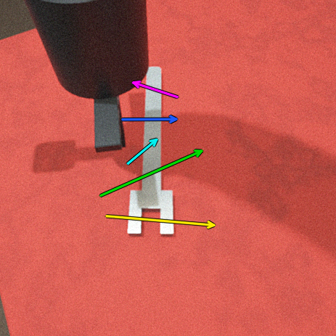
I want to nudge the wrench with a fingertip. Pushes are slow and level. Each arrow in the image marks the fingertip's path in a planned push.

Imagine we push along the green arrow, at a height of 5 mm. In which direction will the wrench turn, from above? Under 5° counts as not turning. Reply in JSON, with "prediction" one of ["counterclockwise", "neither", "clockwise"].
{"prediction": "counterclockwise"}
